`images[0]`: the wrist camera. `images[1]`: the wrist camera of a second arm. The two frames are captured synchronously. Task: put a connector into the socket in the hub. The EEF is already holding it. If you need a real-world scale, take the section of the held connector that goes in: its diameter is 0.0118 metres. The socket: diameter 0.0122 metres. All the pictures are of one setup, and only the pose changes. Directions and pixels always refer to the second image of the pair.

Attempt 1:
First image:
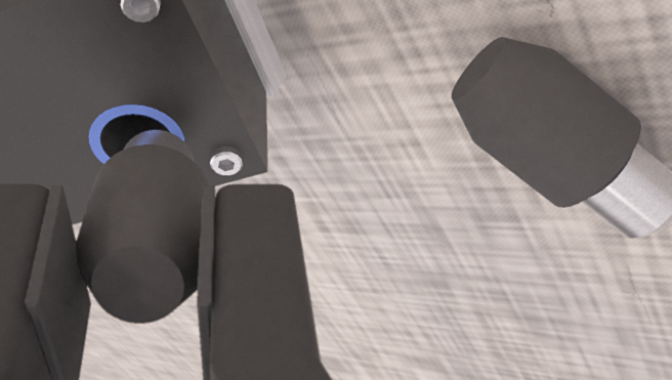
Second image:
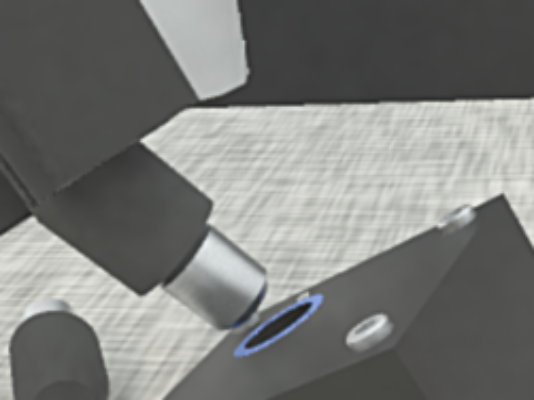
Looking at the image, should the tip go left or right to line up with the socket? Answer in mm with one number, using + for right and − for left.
1.9

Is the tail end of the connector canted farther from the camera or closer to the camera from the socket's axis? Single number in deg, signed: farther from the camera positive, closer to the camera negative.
-8
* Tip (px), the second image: (249, 305)
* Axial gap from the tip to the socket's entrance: 4.2 mm

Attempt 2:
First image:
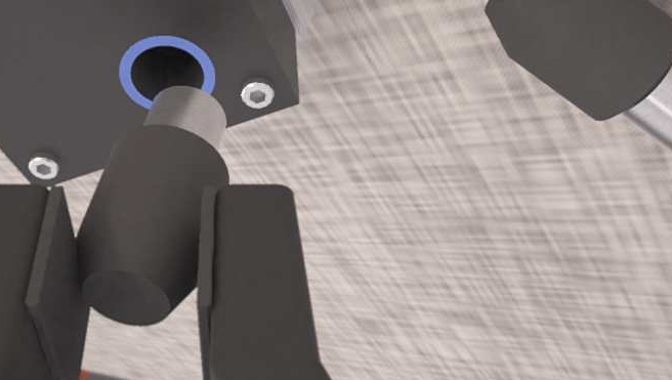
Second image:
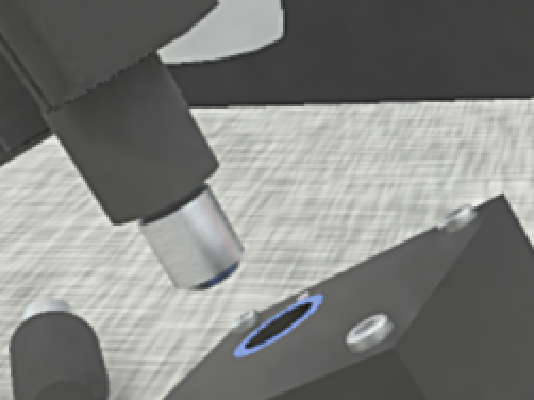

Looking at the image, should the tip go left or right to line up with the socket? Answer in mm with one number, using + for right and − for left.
3.6

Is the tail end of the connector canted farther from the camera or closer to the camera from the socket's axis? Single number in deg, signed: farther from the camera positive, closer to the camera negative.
-9
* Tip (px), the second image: (215, 276)
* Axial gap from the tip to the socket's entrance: 10.7 mm

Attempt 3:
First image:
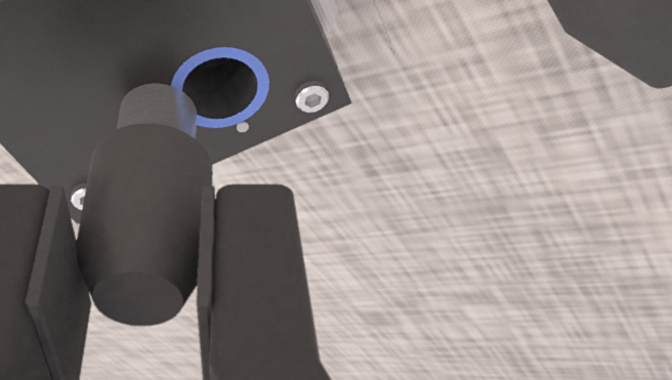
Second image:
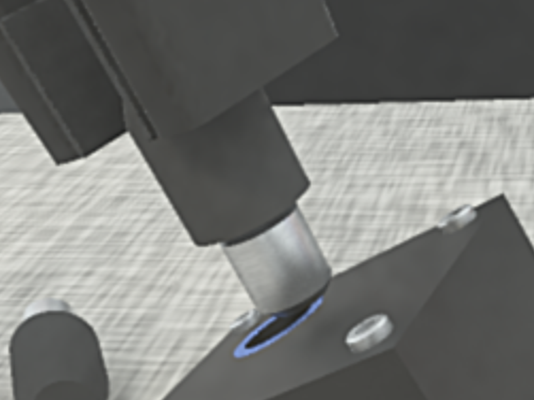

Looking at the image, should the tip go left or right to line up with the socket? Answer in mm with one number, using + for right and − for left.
-4.6

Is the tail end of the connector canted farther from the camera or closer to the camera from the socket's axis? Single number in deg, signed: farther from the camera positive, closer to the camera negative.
-8
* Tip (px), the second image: (300, 300)
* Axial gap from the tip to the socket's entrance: 2.9 mm

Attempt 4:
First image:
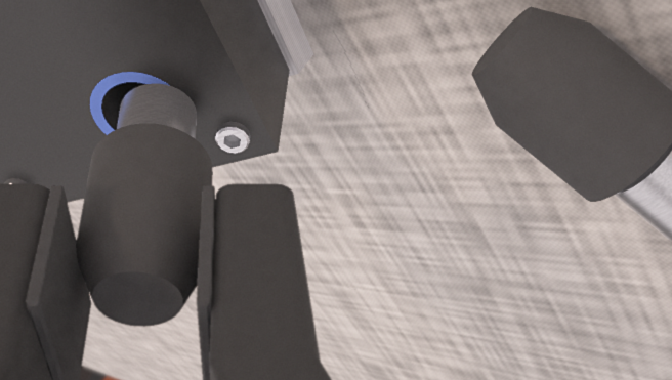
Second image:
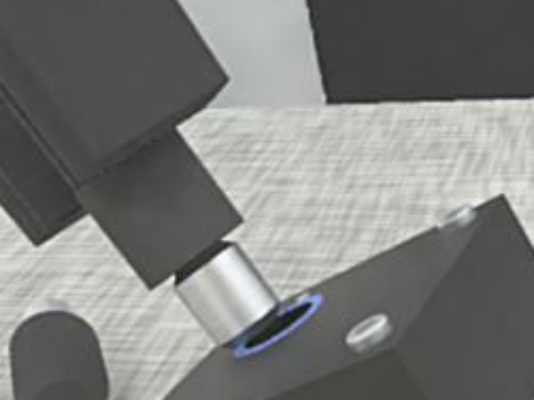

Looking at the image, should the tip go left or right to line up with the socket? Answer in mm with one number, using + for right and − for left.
3.4

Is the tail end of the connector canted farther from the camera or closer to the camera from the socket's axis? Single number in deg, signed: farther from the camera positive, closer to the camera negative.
6
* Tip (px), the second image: (255, 332)
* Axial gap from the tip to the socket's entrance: 0.6 mm

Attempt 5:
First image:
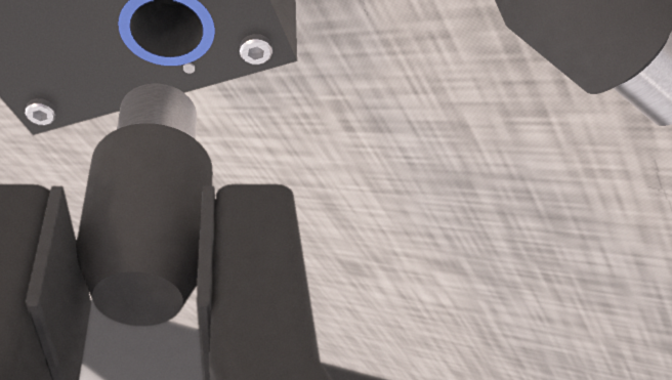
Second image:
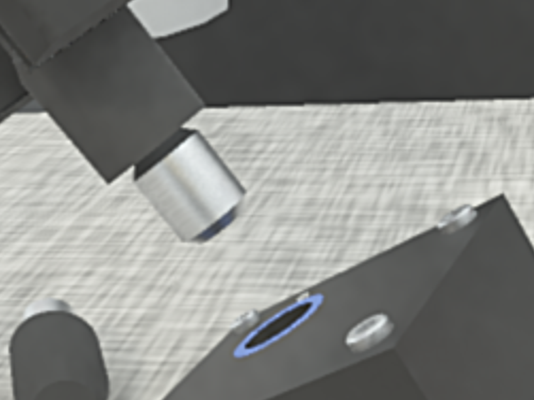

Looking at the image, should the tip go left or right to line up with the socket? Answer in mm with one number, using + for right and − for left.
-1.4

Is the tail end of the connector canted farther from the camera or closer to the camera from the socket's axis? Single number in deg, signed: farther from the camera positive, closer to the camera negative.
-2
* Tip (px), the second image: (222, 226)
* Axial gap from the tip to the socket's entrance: 16.4 mm
